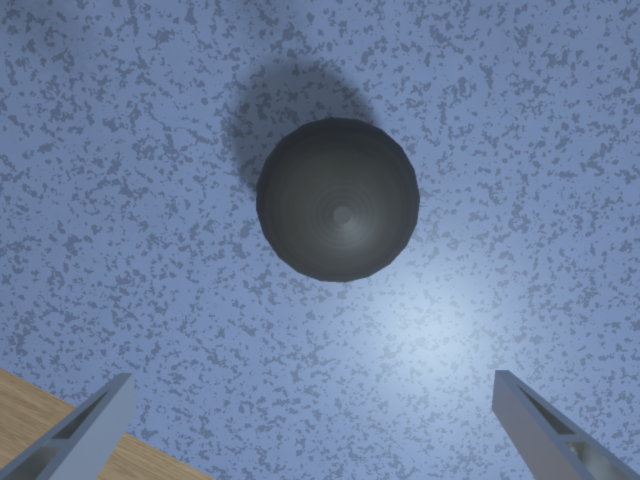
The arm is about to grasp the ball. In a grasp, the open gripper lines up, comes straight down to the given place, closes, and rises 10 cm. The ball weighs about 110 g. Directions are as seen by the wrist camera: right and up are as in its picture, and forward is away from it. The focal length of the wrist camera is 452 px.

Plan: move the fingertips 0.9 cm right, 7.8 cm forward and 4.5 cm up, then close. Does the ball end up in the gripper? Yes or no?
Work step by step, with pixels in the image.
Open fingertips: (240, 208) and (440, 207)
Their height above the table: 5.7 cm
Way in: clear.
The fingers overlap it by 1.4 cm from their tips.
They meet a corner or a slope.
That's too steep for friction to hold.
Answer: No

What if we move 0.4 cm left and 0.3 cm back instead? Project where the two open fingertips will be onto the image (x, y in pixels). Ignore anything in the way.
(110, 396) and (478, 393)
